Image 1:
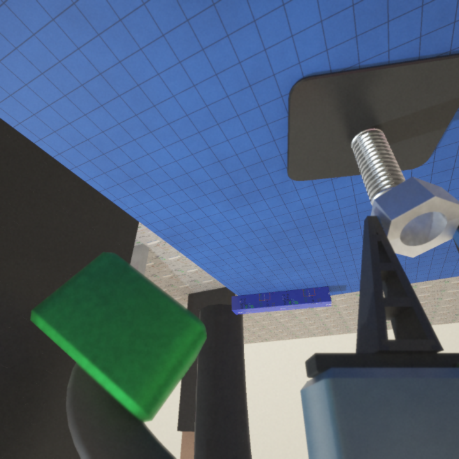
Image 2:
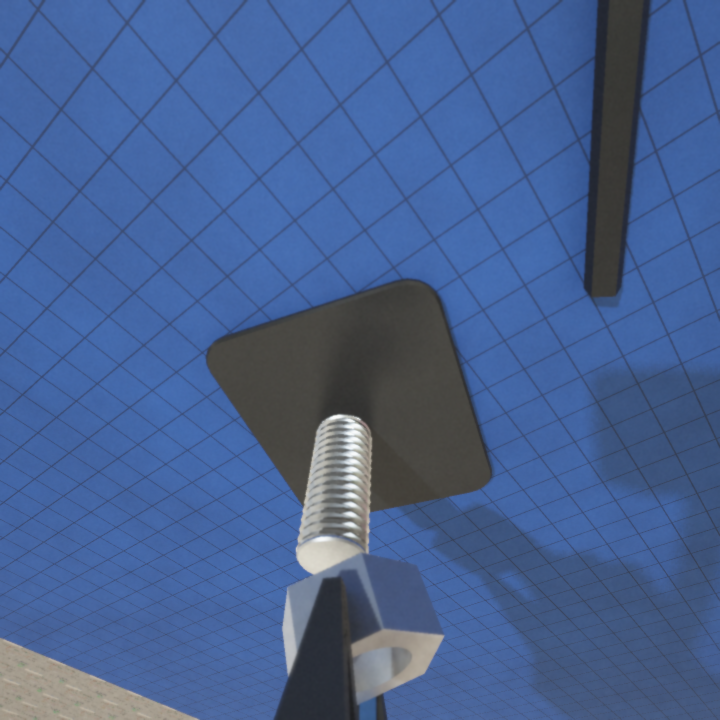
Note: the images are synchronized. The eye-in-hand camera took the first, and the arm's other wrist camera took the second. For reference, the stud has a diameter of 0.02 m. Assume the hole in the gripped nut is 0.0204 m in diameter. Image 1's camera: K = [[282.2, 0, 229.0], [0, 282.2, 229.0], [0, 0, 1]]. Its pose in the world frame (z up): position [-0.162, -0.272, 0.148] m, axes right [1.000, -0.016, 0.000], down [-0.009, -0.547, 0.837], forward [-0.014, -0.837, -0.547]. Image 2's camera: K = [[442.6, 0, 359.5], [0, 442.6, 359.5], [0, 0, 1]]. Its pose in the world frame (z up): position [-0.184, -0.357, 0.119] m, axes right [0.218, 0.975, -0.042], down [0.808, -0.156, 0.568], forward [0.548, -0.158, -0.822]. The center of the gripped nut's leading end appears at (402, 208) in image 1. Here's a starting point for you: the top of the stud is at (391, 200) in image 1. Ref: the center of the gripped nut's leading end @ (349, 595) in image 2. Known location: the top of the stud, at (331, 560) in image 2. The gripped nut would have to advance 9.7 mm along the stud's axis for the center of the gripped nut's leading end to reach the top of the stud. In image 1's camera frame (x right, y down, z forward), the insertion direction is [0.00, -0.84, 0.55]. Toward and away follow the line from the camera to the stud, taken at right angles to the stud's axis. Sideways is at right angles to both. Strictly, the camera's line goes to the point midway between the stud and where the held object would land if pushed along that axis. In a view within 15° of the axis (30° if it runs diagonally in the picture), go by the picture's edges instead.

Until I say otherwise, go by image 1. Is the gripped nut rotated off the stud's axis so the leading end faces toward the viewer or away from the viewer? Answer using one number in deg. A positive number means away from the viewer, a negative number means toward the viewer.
11.4
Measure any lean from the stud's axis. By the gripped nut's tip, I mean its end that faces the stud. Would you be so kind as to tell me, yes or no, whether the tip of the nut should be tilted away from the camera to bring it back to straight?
No
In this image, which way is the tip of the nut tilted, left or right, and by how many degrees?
Left, 13.6 degrees
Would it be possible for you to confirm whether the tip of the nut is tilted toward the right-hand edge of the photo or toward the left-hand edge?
It is tilted toward the left-hand edge.
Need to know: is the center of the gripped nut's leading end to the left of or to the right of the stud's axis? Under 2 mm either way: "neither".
right
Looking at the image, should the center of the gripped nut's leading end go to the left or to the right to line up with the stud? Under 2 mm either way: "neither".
left
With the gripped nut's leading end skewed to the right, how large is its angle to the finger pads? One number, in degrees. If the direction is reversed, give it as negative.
-4.2
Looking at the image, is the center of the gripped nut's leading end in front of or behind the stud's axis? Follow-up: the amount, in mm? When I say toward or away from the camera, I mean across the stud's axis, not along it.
in front, 4.2 mm
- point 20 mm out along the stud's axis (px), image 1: (403, 231)
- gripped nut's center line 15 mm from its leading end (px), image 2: (365, 661)
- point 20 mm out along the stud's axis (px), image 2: (323, 641)
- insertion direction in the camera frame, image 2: [0.04, -0.57, 0.82]
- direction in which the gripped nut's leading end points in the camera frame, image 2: [-0.26, -0.56, 0.79]
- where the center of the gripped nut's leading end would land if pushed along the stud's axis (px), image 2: (351, 559)
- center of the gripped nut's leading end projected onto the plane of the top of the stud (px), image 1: (396, 193)
